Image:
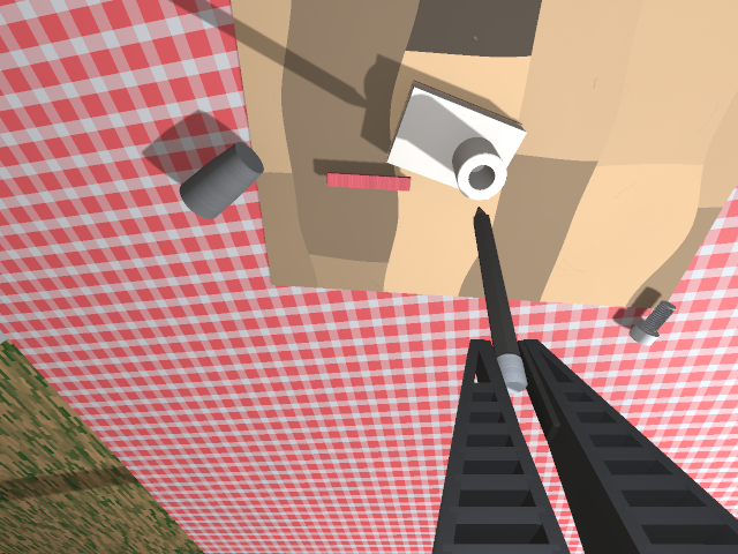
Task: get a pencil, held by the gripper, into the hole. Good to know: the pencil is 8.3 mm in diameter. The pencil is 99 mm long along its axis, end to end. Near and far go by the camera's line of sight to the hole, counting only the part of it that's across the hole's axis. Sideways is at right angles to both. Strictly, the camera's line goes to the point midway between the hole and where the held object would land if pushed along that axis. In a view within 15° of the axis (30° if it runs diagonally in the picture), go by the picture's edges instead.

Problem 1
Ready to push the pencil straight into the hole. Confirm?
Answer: Not yet. Tilt the pencil's rear end 4° to the right and 5° nearer to the camera, pivoting on its leading end. Move the pencil 5.9 mm to the right and 11.7 mm nearer to the camera. Then slide it straight in.
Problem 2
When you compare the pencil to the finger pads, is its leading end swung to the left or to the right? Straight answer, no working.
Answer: right
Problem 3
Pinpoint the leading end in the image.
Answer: [478, 207]
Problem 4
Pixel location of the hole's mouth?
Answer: [481, 177]
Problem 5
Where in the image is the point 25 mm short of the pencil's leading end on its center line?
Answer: [484, 237]
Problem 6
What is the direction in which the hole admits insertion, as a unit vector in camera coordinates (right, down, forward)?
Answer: [0.08, -0.60, 0.80]
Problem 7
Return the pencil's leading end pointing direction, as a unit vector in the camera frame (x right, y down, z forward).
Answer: [0.11, -0.68, 0.73]
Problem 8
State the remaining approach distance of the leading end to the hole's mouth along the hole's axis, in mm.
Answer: 4.3 mm
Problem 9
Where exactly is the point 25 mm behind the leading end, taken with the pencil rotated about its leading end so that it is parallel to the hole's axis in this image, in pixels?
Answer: [487, 231]
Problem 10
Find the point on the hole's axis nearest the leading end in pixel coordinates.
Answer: [483, 181]
